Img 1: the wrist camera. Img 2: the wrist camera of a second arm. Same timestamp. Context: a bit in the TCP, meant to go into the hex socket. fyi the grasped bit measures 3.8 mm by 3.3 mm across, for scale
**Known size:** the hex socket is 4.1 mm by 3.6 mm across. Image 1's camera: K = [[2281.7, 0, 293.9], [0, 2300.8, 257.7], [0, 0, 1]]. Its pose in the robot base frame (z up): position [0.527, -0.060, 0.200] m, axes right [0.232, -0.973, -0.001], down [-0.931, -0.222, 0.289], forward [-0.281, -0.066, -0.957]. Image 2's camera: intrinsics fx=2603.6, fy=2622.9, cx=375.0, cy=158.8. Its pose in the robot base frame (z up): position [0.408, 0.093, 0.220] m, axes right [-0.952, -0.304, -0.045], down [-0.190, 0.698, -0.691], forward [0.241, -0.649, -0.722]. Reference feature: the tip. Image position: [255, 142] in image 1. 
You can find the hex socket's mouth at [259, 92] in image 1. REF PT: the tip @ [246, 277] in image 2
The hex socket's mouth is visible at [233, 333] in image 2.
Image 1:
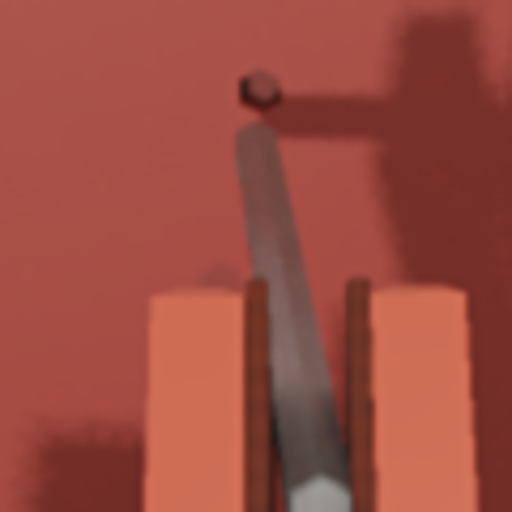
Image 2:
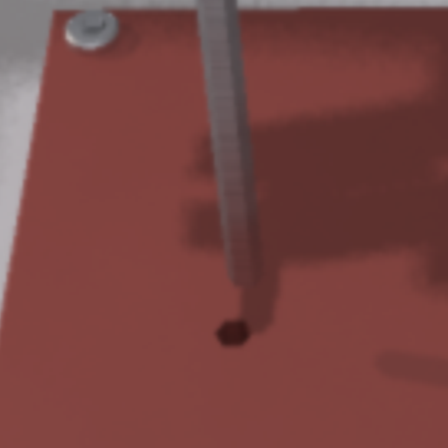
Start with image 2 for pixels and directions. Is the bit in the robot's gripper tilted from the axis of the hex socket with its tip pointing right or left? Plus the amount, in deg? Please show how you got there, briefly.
Tip at [246, 277]
30 mm back along its center line: [222, 51]
If it were straight, that would be at [220, 64]
The difference has a component of 3.4 px right
At about 10.65 px/mm, that's 3.4 / 10.65 = 0.3 mm
Its back end leans asin(0.3 / 30) = 1° that way, so its tip points left
=> 1° left
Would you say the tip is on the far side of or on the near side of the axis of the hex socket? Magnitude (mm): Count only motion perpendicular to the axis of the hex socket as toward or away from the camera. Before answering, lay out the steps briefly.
Image 2: tip at [246, 277], hex socket at [233, 333]
Image 1: tip at [255, 142], hex socket at [259, 92]
Let g be the gap along the axis, d the offset away from image 2's camera, and s the offset to the right in image 2
s ≈ 2.0 mm
In image 2 it looks 5.5 mm out along the axis: 0.65 g + 0.76 d = 5.5
In image 1 it looks -0.1 mm across the axis (right is positive): 0.96 d + 0.28 s = -0.1
Solving: g = 9.3 mm, d = -0.7 mm
=> 0.7 mm to the near side
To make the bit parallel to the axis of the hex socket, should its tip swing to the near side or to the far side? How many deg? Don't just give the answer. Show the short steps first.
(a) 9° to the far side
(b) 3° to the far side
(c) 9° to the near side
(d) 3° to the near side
If it were straight, the bit would be seen about 42° from end-on
It's seen about 45° from end-on
Its back end leans 45 - 42 = 3° to the far side, so its tip points to the near side
=> b
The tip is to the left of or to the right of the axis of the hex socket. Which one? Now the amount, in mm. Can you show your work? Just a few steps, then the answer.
Tip at [246, 277], hex socket at [233, 333]
Gap along the axis ≈ 9.2 mm
Pushed straight in, it lands at [253, 335]
Its miss has a component of 18.9 px right
Scale that way ≈ 9.57 px/mm
Offset = 18.9 / 9.57 = 2.0 mm
=> 2.0 mm right
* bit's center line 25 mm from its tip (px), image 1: [270, 227]
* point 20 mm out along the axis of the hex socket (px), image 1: [255, 150]
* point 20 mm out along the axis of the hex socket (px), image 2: [216, 202]
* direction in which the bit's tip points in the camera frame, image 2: [0.04, 0.73, 0.68]
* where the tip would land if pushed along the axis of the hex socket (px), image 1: [257, 116]
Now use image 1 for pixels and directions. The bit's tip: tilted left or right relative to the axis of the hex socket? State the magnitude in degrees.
3° left
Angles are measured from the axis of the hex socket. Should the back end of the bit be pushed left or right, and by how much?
Left, 3°
